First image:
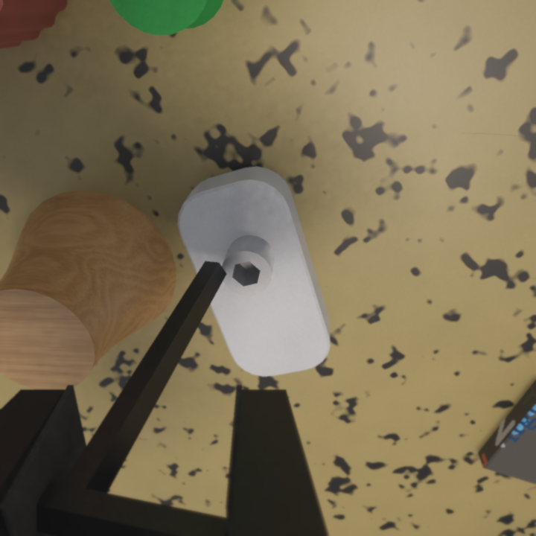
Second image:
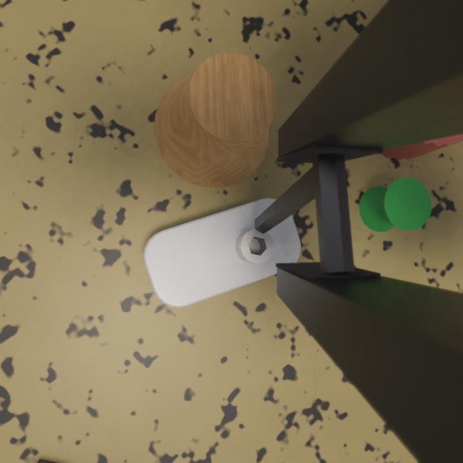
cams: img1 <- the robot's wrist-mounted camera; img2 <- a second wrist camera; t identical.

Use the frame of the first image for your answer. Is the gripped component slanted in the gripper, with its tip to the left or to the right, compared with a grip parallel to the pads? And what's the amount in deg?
right, 12.3°
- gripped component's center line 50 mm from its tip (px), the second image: (301, 194)
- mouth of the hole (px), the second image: (257, 246)
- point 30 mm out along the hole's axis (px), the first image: (228, 337)
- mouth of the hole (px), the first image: (246, 274)
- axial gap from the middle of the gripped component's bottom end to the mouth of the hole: 2.4 mm
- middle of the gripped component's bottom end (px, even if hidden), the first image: (213, 271)
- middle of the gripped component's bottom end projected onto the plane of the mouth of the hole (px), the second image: (260, 225)
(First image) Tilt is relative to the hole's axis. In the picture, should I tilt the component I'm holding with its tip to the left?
Yes
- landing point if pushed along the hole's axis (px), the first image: (215, 267)
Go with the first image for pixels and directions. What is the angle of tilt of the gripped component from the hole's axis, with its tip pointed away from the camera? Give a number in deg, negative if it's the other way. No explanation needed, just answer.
-5.1
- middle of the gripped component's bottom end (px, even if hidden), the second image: (262, 224)
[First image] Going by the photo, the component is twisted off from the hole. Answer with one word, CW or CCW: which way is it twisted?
CW
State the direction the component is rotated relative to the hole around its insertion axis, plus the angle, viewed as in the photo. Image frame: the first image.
clockwise, 17.4°
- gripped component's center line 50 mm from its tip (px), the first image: (134, 405)
